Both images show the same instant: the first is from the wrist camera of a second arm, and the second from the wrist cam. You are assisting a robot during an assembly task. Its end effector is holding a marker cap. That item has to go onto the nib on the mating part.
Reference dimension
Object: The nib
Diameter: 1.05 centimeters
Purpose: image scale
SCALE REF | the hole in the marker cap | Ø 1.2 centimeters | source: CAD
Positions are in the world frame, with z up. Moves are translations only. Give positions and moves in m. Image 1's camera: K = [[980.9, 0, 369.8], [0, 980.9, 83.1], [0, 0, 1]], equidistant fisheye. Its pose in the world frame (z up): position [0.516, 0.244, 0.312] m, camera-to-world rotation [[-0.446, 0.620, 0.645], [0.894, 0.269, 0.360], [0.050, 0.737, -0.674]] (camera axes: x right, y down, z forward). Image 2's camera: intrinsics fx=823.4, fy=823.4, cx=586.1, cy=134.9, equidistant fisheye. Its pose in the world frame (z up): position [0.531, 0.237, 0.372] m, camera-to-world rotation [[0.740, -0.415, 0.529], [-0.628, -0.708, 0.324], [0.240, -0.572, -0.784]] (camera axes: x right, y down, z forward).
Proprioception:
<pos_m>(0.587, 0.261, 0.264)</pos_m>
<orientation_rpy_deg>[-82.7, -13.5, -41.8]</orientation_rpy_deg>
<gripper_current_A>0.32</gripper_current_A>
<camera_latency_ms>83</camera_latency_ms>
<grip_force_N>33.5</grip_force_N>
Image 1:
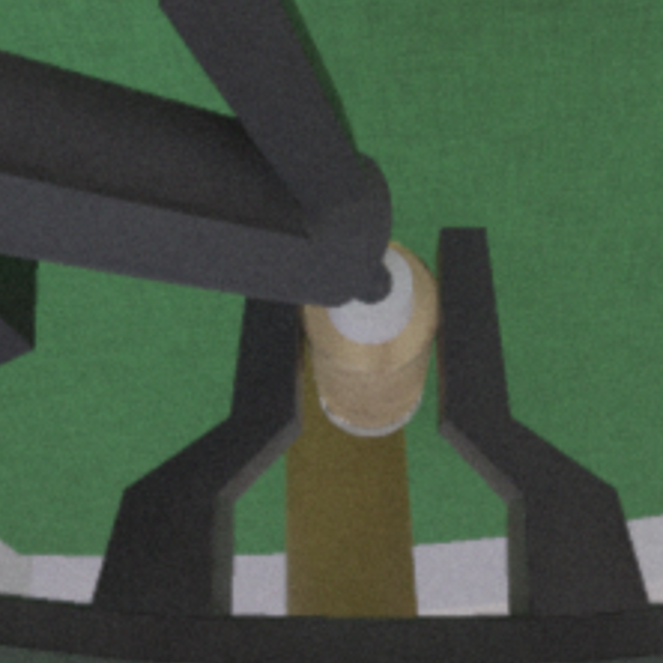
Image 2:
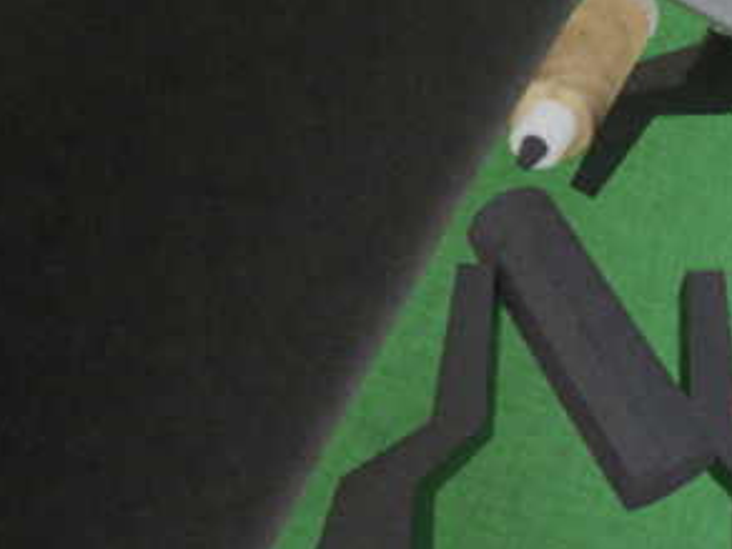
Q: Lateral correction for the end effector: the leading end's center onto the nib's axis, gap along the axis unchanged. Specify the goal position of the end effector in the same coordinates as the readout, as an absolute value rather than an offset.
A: (0.586, 0.263, 0.263)
